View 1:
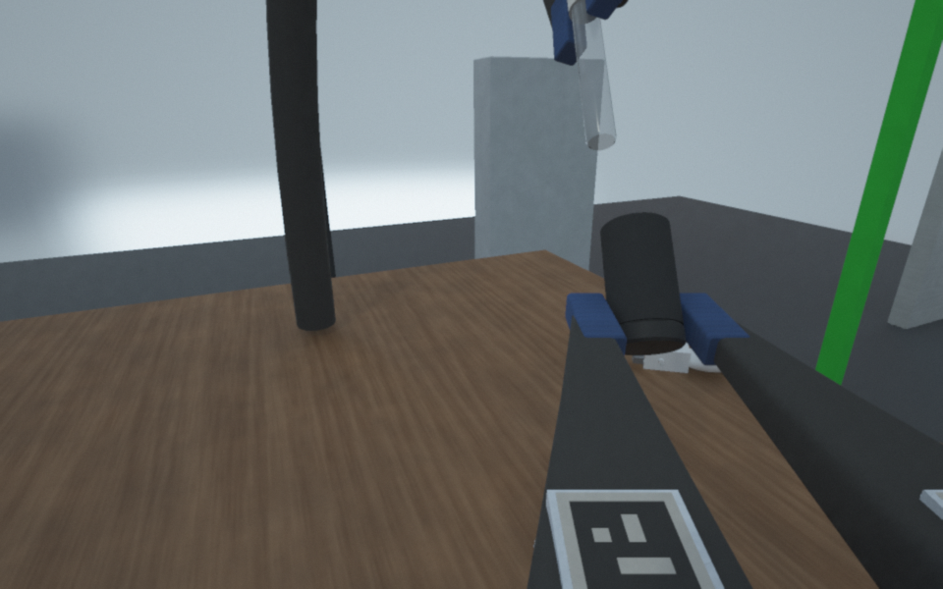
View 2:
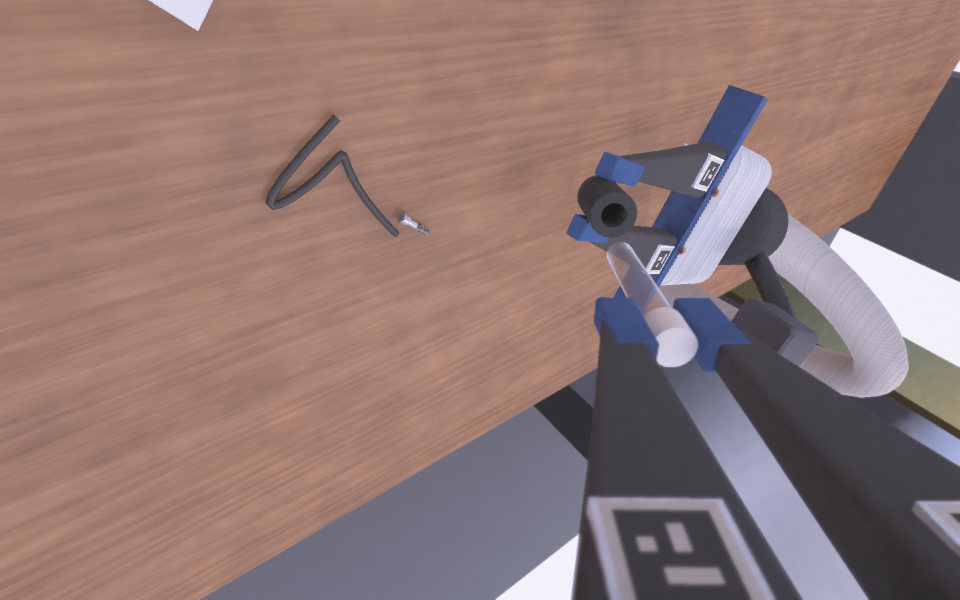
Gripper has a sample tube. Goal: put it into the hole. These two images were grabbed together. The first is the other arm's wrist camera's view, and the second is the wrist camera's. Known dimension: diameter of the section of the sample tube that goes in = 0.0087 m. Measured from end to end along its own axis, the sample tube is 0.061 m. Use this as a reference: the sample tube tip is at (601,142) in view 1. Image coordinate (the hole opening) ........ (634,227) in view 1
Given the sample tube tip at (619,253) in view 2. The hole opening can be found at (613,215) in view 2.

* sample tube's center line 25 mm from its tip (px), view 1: (592,73)
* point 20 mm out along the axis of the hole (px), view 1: (627,163)
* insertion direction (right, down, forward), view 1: [0.00, 0.95, -0.32]
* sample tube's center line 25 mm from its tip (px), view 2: (636,283)
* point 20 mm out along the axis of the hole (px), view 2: (626,231)
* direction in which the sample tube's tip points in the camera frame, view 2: [0.03, -0.44, 0.90]
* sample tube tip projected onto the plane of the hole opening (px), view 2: (602,228)
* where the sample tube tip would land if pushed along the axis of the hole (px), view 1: (609,230)
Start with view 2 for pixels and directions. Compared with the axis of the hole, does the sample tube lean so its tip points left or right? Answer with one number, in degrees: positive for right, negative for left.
1
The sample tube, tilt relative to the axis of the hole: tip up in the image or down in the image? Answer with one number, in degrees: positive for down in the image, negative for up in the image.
-1
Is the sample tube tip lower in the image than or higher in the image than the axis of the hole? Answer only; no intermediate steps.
lower
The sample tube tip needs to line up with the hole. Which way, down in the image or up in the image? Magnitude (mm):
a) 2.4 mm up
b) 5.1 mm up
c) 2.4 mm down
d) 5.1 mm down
b
